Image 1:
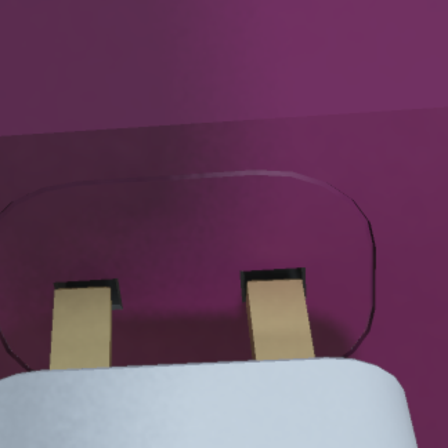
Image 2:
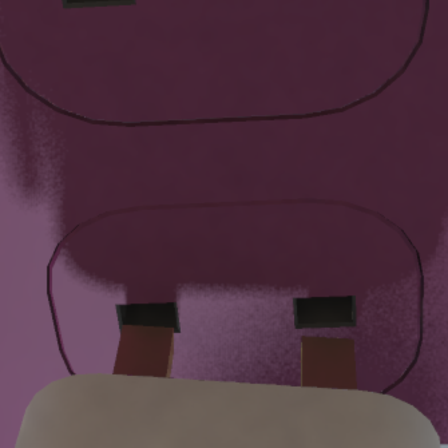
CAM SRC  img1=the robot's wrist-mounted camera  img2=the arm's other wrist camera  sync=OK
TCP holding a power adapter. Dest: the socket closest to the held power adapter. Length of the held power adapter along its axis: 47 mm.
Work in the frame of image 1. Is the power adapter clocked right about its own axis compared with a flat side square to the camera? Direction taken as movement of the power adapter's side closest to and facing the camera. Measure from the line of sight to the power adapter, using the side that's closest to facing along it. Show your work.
Across its tip, its midline runs from (56, 297) to (300, 286)
Square to the camera, that would run from (56, 299) to (300, 284)
So it's rolled about 2° right
Final answer: yes
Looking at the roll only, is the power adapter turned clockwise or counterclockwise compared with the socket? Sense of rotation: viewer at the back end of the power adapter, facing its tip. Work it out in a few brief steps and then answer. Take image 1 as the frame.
Across its tip, its midline runs from (56, 297) to (300, 286)
Matched to the socket, that would run from (57, 303) to (300, 280)
So it's rolled about 5° clockwise
Final answer: clockwise
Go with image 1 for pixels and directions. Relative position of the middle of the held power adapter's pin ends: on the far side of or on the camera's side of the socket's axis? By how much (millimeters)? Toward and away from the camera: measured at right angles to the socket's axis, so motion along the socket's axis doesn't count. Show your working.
Image 1: tip at (178, 292), socket at (180, 290)
Image 2: tip at (237, 341), socket at (236, 315)
Let g be the gap along the axis, d the offset away from image 1's camera, and s the offset to the right in image 1
s ≈ -0.2 mm
In image 1 it looks 0.2 mm out along the axis: 0.76 g + 0.65 d = 0.2
In image 2 it looks 2.9 mm out along the axis: 0.74 g - 0.67 d - 0.01 s = 2.9
Solving: g = 2.0 mm, d = -2.1 mm
Final answer: 2.1 mm to the camera's side
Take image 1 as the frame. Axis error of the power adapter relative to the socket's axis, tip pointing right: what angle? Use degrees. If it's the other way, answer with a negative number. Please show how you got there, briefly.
Tip at (178, 292)
10 mm back along its center line: (182, 370)
If it were straight, that would be at (178, 366)
The difference has a component of 4.5 px right
At about 9.26 px/mm, that's 4.5 / 9.26 = 0.5 mm
Its back end leans asin(0.5 / 10) = 3° that way, so its tip points left
Final answer: -3
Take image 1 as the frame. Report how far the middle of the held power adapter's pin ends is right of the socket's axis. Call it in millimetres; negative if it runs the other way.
-0.2
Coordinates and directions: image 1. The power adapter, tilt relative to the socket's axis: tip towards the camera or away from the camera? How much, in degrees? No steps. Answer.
4° towards
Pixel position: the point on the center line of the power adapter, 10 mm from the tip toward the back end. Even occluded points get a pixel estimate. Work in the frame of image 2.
(232, 407)
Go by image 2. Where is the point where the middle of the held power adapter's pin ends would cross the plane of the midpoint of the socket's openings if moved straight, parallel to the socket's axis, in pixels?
(237, 327)
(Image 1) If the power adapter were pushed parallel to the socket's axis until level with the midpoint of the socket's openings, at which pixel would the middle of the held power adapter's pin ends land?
(178, 278)
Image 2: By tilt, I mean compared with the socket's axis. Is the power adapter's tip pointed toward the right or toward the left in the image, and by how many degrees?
Toward the right, 3°
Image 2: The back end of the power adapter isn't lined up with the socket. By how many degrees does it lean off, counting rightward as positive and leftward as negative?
-3°
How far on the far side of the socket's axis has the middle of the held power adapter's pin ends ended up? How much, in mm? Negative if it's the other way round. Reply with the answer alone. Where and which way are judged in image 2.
2.1
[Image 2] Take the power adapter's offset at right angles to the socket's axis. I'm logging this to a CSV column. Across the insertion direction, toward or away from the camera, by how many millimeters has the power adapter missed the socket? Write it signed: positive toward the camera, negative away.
-2.1
